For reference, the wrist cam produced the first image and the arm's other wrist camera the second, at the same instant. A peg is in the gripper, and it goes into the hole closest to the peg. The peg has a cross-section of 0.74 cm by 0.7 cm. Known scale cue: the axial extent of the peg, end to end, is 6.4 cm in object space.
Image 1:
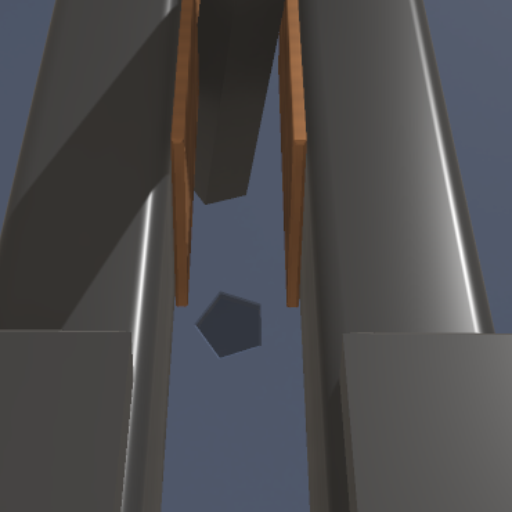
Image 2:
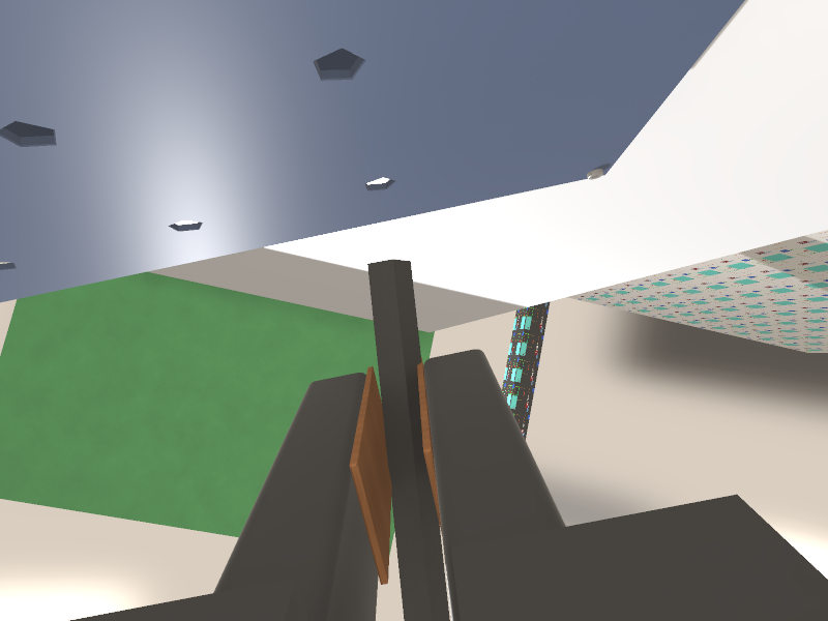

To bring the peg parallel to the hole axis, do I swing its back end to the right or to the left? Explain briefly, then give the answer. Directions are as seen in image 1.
Tip at x=216, y=174
20 mm back along its center line: x=233, y=68
If it were straight, that would be at x=214, y=76
The difference has a component of 19.2 px to the right
At about 10.66 px/mm, that's 19.2 / 10.66 = 1.8 mm
Its back end leans asin(1.8 / 20) = 5° that way, so its tip points to the left
Answer: left

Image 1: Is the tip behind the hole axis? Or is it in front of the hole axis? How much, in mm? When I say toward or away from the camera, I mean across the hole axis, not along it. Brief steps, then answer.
Image 1: tip at x=216, y=174, hole at x=231, y=324
Image 2: tip at x=387, y=263, hole at x=339, y=66
Let g be the gap along the axis, d the offset away from image 1's camera, and s the offset to the right in image 1
s ≈ -1.4 mm
In image 1 it looks 15.5 mm out along the axis: 0.35 g + 0.94 d + 0.01 s = 15.5
In image 2 it looks 30.7 mm out along the axis: 0.83 g + 0.55 d + 0.06 s = 30.7
Solving: g = 34.7 mm, d = 3.6 mm
Answer: 3.6 mm behind

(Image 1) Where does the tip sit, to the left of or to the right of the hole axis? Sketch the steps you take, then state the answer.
Tip at x=216, y=174, hole at x=231, y=324
Gap along the axis ≈ 34.7 mm
Pushed straight in, it lands at x=219, y=298
Its miss has a component of 11.0 px to the left
Scale that way ≈ 7.76 px/mm
Offset = 11.0 / 7.76 = 1.4 mm
Answer: left

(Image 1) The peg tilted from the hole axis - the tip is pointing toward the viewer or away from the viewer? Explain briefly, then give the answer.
Tip at x=216, y=174
20 mm back along its center line: x=233, y=68
If it were straight, that would be at x=214, y=76
The difference has a component of 8.3 px away from the viewer
At about 9.06 px/mm, that's 8.3 / 9.06 = 0.9 mm
Its back end leans asin(0.9 / 20) = 3° that way, so its tip points toward the viewer
Answer: toward
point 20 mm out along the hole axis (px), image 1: x=230, y=261
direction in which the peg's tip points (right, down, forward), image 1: [-0.10, 0.60, 0.79]
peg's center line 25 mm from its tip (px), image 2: x=403, y=412
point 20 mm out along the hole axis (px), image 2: x=360, y=175
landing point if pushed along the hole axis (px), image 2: x=351, y=76
